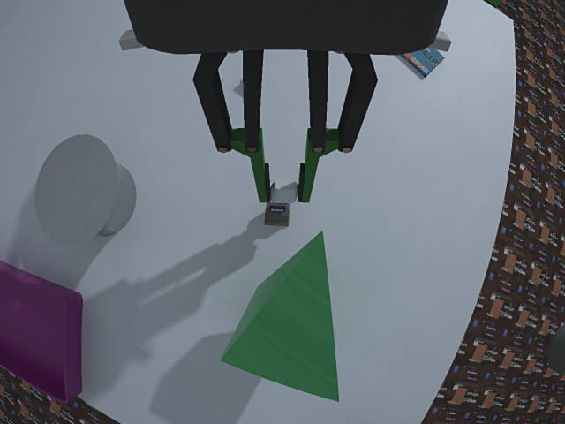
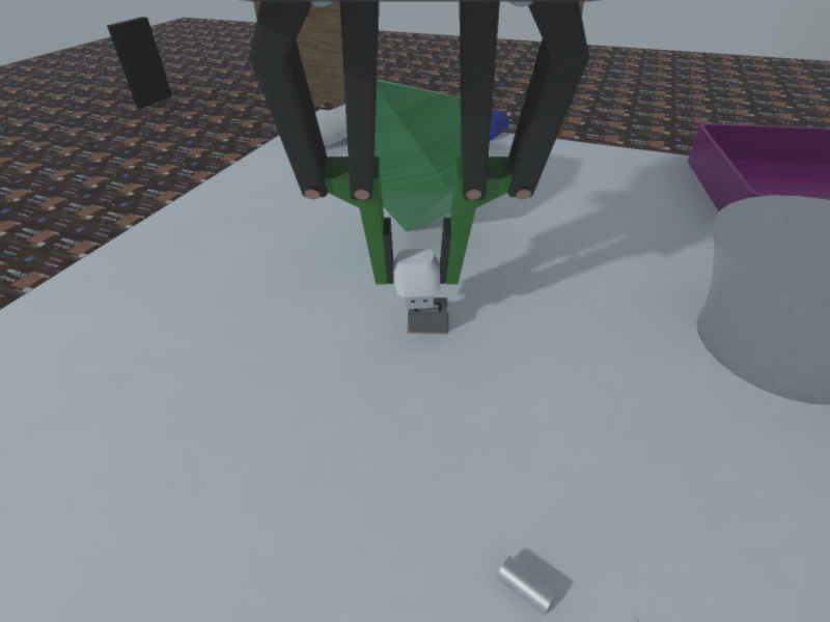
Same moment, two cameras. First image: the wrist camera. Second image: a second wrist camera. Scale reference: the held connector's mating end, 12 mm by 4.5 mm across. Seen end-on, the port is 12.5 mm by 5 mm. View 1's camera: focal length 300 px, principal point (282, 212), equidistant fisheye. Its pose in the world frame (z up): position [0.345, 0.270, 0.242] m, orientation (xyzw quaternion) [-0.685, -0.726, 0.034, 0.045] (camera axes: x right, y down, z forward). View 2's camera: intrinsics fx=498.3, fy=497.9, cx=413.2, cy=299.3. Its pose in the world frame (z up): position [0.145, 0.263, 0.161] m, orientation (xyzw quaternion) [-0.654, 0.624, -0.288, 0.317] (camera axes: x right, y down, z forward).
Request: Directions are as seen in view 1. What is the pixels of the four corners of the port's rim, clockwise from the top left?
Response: (269, 205), (285, 206), (285, 212), (269, 211)

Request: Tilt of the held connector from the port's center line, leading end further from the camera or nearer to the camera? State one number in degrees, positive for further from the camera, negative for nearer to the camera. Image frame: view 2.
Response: -4

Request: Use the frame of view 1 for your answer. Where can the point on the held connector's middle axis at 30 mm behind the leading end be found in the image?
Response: (285, 186)

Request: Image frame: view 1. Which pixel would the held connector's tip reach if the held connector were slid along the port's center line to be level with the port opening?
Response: (281, 206)

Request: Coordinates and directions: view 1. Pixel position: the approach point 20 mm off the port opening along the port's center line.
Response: (278, 196)

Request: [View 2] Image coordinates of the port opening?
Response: (427, 306)

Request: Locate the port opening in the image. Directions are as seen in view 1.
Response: (277, 208)

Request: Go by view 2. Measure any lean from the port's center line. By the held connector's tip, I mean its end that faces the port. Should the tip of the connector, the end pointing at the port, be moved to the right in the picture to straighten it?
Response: No

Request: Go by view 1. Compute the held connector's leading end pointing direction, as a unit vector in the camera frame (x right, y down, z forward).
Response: [-0.07, 0.36, 0.93]

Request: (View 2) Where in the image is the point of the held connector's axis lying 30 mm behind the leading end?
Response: (415, 260)

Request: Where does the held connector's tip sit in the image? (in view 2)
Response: (420, 304)

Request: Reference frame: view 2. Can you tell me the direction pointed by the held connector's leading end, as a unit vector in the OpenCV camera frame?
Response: [0.07, 0.59, 0.80]

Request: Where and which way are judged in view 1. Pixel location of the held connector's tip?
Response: (282, 203)

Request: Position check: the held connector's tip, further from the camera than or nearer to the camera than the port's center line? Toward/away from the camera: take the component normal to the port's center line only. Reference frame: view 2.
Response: Nearer

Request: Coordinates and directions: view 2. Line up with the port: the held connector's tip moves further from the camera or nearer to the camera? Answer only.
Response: Further

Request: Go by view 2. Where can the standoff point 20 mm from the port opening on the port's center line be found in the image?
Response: (427, 281)

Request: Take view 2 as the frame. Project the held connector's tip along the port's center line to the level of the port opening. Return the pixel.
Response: (420, 310)
